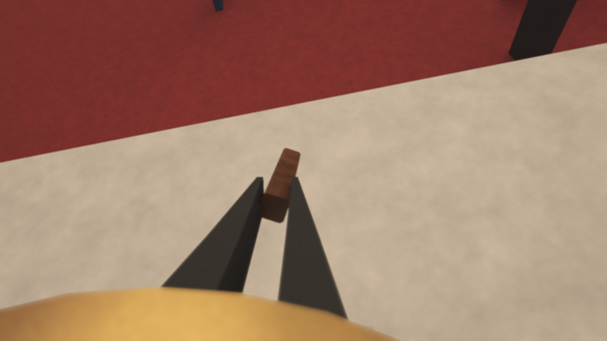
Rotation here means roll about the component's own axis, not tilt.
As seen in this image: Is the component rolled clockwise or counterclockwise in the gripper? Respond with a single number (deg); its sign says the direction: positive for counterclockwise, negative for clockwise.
-18
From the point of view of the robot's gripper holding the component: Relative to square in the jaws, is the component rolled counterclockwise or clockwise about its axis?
clockwise
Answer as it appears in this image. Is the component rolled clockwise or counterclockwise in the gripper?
clockwise
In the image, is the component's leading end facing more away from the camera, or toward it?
away
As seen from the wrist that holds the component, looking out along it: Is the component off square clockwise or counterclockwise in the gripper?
clockwise
